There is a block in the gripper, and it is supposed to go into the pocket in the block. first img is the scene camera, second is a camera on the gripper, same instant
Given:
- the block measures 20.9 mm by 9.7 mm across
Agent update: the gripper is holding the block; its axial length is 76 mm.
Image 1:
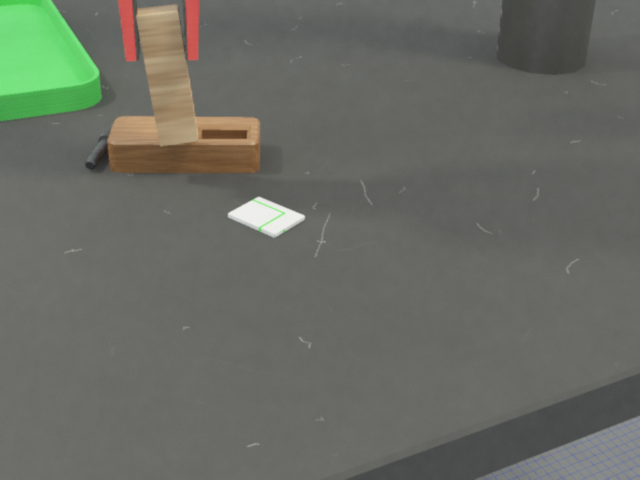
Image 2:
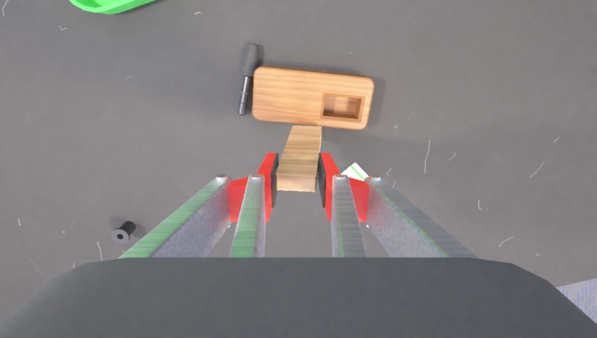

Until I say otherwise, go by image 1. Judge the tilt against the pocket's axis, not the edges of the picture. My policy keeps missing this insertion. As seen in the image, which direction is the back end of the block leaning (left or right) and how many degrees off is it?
Left, 5 degrees

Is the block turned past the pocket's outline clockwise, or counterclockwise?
counterclockwise

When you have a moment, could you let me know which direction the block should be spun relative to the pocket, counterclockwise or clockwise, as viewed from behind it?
Clockwise

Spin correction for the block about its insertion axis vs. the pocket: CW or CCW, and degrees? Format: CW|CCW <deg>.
CW 6

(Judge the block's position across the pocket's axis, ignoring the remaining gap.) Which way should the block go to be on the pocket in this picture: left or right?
right

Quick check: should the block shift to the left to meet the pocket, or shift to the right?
It should shift to the right.

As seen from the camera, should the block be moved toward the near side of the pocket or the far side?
far

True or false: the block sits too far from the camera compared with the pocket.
False

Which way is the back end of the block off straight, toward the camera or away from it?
Toward the camera, by 5°.

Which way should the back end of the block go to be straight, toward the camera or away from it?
Away from the camera, by 5°.
